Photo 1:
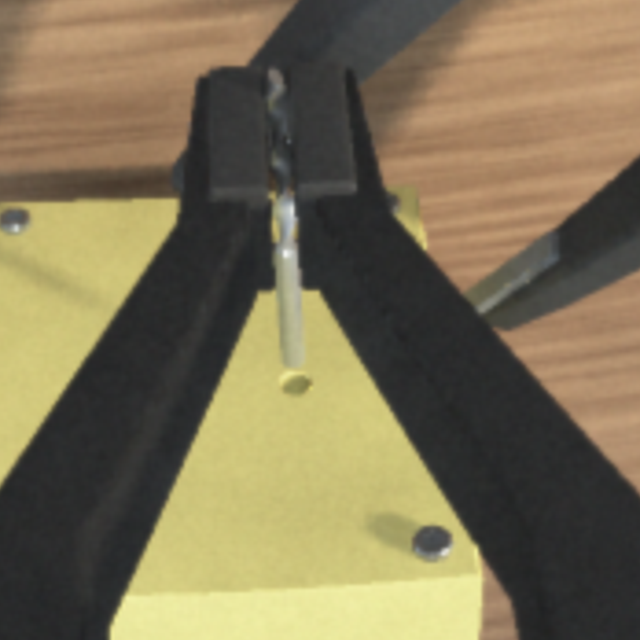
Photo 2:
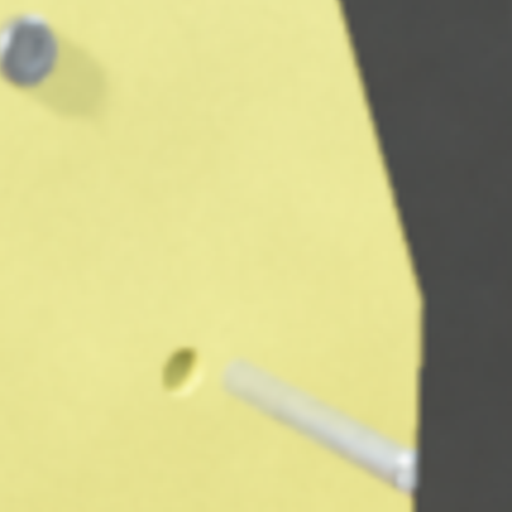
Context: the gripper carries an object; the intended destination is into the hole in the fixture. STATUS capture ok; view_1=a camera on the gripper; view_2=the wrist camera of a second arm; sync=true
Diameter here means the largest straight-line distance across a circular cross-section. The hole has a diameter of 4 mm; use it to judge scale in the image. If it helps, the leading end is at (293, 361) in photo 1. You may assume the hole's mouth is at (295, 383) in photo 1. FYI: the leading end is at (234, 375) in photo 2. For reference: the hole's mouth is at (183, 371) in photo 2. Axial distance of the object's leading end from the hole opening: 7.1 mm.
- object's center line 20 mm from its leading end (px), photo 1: (286, 254)
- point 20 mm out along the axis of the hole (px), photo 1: (288, 281)
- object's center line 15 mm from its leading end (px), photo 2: (351, 440)
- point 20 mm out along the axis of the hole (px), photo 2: (331, 457)
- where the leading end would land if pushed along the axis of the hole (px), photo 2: (184, 347)
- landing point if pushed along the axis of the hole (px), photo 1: (295, 395)
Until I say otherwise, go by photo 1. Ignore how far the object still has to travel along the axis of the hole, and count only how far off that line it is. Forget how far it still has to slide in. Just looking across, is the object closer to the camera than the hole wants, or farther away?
closer
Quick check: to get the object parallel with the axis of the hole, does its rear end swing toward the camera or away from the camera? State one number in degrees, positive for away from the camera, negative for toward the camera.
0
